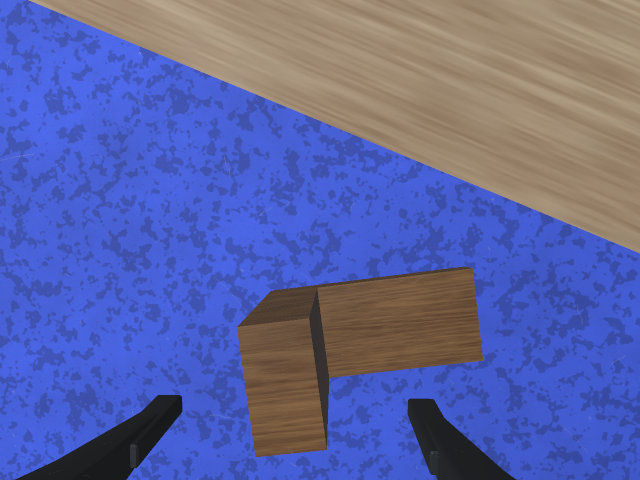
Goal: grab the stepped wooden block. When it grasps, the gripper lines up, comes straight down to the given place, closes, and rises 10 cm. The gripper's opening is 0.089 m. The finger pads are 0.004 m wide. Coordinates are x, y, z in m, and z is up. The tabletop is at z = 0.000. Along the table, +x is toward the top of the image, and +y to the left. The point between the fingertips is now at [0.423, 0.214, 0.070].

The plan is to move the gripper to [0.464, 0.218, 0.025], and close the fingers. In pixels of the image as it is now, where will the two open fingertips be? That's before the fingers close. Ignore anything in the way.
[210, 281] and [382, 281]

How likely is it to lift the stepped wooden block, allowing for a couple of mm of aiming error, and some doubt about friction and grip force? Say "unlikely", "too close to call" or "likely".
unlikely

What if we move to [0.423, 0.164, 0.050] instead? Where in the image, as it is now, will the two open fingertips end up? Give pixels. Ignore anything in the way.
[310, 383] and [511, 385]

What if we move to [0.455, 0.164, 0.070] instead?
[308, 324] and [543, 325]

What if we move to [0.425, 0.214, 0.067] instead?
[185, 394] and [405, 397]

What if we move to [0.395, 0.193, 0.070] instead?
[236, 472] and [462, 478]

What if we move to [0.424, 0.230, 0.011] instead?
[199, 347] and [356, 348]

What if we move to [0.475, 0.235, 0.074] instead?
[121, 273] and [353, 273]
